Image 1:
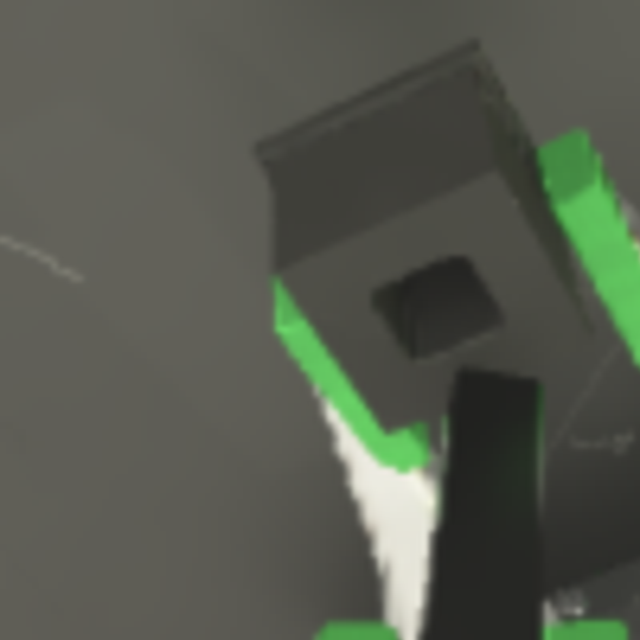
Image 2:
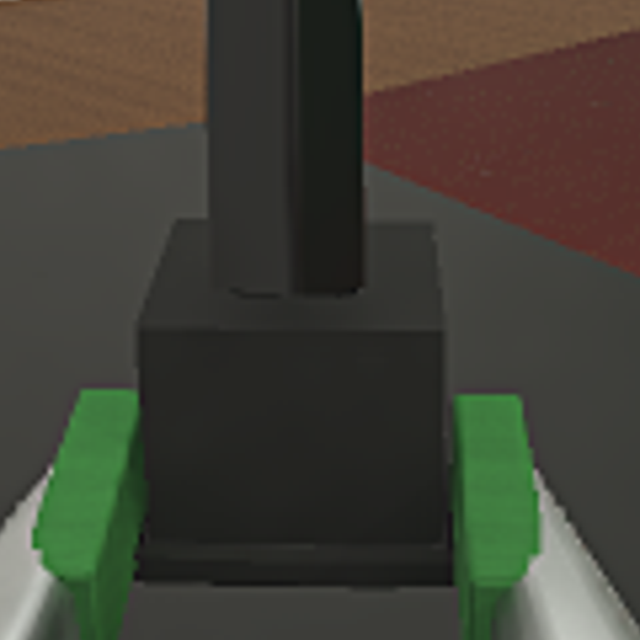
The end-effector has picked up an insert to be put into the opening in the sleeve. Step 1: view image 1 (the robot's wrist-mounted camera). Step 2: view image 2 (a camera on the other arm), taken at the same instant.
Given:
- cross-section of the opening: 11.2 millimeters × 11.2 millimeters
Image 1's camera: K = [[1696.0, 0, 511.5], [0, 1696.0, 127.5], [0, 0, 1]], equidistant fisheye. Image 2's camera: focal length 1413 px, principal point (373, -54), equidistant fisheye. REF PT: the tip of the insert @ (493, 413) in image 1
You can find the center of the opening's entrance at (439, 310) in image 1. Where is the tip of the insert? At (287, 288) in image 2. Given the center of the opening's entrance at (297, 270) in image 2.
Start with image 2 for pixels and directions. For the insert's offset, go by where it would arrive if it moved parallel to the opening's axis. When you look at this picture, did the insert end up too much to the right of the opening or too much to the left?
left
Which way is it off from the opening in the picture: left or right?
Left
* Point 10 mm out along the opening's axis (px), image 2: (295, 167)
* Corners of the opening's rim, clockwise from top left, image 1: (368, 295), (463, 251), (508, 325), (415, 367)
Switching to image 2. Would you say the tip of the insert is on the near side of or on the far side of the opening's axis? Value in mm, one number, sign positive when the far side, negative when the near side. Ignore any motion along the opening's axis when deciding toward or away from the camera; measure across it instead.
-12.7
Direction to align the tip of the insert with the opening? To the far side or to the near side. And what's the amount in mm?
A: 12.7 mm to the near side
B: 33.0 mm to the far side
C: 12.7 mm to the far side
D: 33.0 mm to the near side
C
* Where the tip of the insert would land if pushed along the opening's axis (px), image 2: (288, 329)
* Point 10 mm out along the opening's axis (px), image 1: (449, 369)
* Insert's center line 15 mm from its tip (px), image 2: (284, 106)
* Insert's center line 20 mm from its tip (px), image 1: (487, 495)
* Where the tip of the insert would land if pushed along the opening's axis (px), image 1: (488, 391)
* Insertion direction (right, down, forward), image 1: [-0.14, -0.51, 0.85]
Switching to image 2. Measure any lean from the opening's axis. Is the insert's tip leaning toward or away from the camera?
It's leaning toward the camera.
